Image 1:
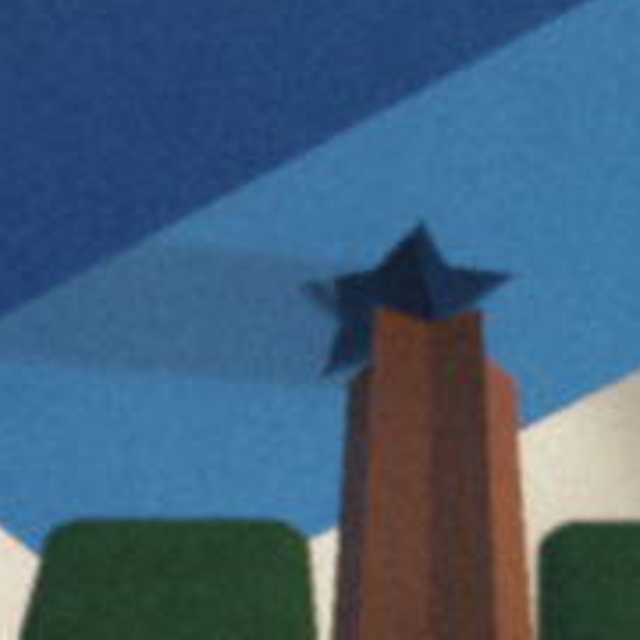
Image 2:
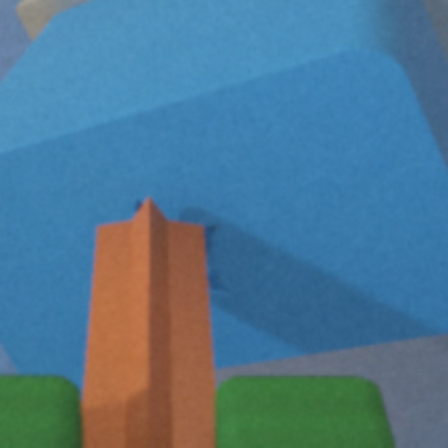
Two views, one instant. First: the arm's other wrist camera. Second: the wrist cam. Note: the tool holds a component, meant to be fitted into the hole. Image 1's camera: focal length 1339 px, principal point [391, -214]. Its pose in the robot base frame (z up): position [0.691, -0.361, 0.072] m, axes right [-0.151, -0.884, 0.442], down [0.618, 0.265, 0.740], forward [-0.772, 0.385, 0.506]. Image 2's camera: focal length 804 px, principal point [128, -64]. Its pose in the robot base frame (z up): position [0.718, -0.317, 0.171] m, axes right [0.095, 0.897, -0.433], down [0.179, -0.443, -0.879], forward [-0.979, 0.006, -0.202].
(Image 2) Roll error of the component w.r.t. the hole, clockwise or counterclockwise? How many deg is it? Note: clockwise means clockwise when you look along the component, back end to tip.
25° clockwise
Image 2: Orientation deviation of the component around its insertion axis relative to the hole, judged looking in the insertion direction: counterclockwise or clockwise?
clockwise
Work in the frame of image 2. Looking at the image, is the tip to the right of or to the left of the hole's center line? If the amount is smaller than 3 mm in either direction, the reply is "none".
none
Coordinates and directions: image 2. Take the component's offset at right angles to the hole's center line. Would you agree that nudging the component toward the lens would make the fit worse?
Yes
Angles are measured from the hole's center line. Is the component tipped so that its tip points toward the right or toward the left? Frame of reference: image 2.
Its tip points toward the left.
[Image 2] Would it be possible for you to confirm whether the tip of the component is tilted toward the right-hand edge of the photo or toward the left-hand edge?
It is tilted toward the left-hand edge.
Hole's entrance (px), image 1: [402, 306]
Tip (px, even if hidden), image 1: [430, 353]
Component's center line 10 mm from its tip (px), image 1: [430, 520]
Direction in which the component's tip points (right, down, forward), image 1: [0.03, -0.41, 0.91]
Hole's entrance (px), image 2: [167, 257]
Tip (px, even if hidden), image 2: [150, 234]
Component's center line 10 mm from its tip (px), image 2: [150, 332]
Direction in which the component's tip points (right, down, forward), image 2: [0.03, -0.41, 0.91]
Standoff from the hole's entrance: 0.9 mm
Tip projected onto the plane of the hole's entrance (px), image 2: [153, 228]
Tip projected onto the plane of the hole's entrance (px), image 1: [427, 339]
